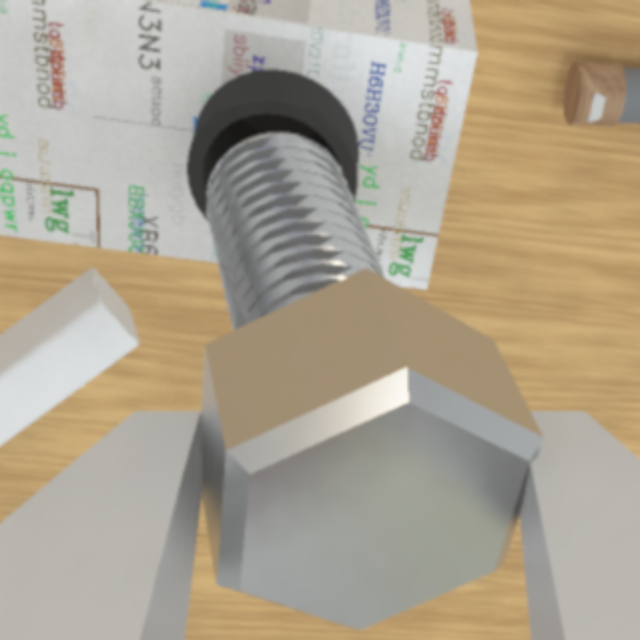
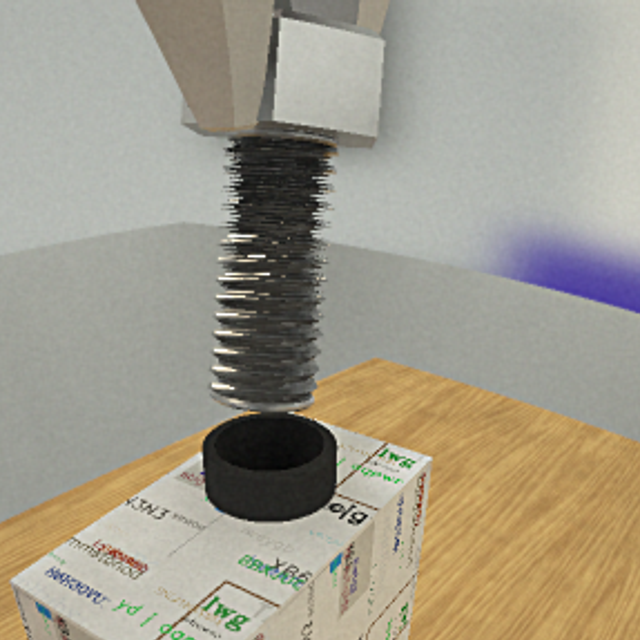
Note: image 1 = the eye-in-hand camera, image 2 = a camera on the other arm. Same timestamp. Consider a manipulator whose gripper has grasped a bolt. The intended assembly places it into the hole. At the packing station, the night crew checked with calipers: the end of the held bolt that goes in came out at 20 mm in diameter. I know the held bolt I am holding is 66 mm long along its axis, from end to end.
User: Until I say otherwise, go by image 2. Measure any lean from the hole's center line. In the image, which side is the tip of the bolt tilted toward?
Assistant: Left
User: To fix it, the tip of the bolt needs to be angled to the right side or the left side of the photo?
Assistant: It needs to be angled to the right side.
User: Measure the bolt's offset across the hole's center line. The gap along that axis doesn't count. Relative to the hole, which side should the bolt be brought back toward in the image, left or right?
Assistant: Right
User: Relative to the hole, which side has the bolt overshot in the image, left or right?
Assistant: Left
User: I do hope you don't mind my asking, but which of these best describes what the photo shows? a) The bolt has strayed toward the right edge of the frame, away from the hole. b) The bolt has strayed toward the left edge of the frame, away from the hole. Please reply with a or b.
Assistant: b
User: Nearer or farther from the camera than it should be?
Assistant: farther
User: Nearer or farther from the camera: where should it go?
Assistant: nearer
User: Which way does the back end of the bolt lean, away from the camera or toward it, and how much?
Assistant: Away from the camera, 11.6 degrees.
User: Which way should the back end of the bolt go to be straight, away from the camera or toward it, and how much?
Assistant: Toward the camera, 11.6 degrees.
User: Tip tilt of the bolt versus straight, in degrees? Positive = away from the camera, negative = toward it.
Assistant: -11.6°
